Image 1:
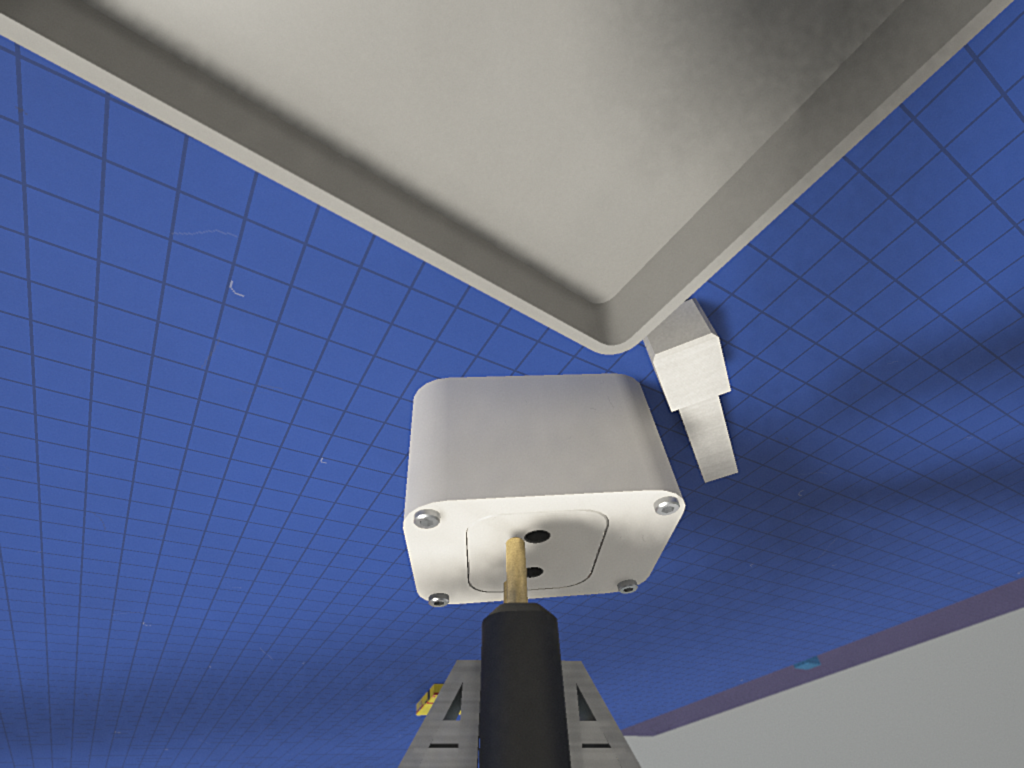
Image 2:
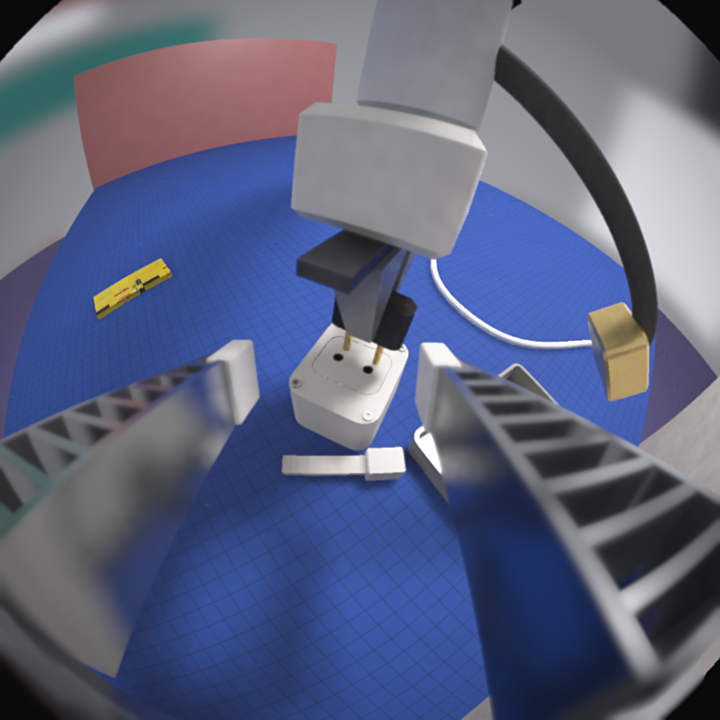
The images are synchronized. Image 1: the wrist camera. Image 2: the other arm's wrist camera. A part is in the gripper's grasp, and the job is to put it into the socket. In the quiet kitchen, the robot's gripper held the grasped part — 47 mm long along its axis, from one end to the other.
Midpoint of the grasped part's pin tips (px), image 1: (513, 562)
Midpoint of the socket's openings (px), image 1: (534, 555)
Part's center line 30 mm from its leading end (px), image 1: (517, 705)
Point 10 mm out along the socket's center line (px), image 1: (539, 596)
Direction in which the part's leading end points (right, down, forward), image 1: [-0.04, -0.65, 0.76]
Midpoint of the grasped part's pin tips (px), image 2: (360, 355)
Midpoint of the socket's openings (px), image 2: (352, 363)
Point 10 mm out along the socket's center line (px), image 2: (354, 352)
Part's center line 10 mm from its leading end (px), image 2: (363, 343)
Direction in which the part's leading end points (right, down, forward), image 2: [-0.18, 0.65, 0.74]
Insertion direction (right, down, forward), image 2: [-0.09, 0.64, 0.77]
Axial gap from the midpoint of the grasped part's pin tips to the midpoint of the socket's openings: 2.5 mm
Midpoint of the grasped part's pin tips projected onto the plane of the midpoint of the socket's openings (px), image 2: (360, 358)
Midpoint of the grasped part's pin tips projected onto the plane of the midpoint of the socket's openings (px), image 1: (512, 552)
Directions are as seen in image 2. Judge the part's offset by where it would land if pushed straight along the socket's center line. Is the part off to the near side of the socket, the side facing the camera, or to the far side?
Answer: far
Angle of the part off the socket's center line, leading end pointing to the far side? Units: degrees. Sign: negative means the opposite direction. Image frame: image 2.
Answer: -1.9
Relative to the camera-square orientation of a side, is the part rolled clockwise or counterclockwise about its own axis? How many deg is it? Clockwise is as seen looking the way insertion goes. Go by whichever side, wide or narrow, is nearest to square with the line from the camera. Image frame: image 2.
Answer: Clockwise, 13.0°
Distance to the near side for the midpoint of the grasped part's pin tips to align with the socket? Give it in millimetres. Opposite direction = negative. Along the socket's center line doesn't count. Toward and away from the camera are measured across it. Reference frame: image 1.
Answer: -2.8
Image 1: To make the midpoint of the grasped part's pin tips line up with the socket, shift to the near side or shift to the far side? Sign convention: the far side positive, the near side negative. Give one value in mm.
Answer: 2.8
